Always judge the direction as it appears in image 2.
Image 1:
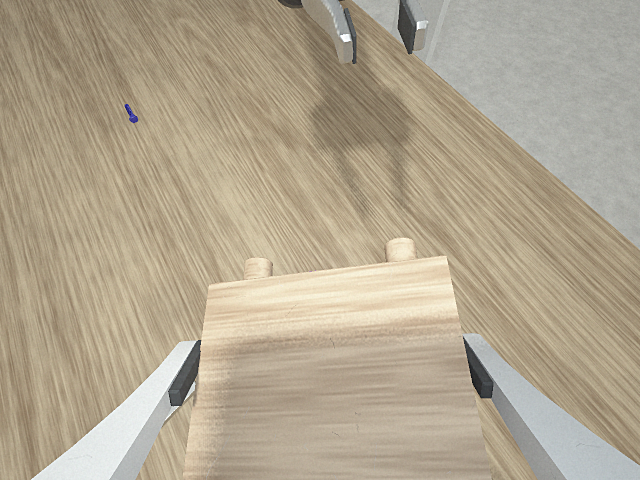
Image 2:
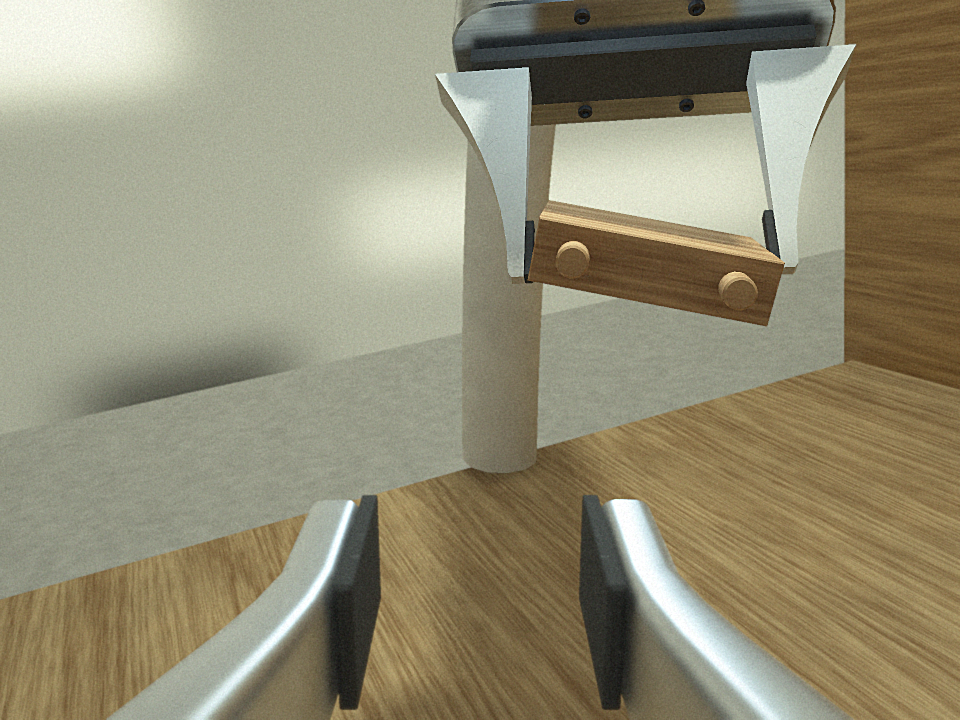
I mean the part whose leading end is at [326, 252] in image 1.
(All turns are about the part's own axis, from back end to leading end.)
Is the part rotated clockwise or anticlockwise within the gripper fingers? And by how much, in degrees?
13° clockwise
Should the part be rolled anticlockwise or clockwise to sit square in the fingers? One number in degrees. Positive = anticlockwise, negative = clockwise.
13
